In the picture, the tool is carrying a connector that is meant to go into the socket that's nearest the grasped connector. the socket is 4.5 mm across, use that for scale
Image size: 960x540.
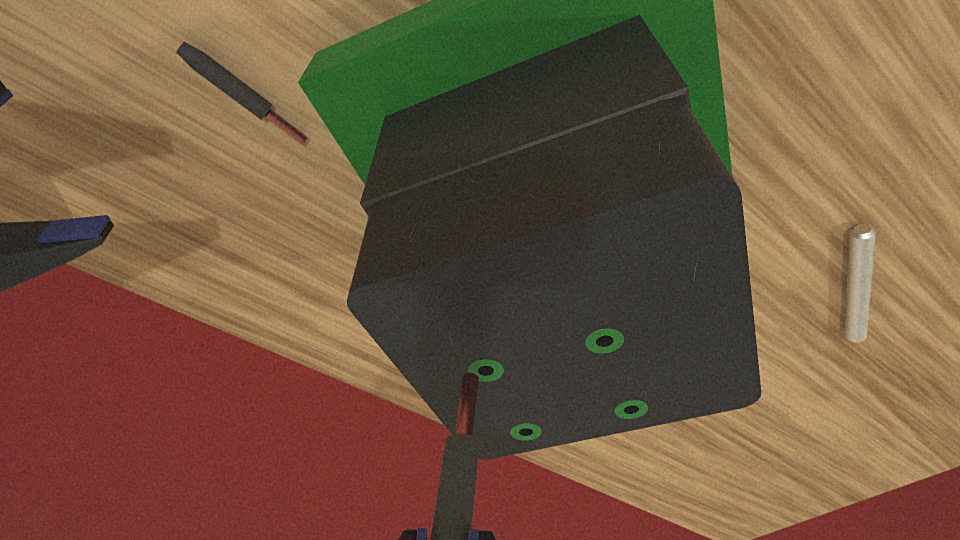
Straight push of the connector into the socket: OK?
No. Swing the connector's rear end 5 degrees right, pivoting on its tip. Shift the connector 3.8 mm right and 8.7 mm farther from the camera. Then slide it straight in.
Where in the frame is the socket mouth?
x=485, y=370
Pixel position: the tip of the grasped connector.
x=471, y=375
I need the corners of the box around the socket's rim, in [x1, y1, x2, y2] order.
[477, 365, 494, 375]
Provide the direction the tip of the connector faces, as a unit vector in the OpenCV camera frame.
[0.09, -0.69, 0.72]
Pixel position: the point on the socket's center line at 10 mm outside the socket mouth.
x=486, y=402
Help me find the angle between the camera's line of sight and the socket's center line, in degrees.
53
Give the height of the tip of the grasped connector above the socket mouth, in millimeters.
8.2
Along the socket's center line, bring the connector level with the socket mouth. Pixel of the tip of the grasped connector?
x=471, y=350
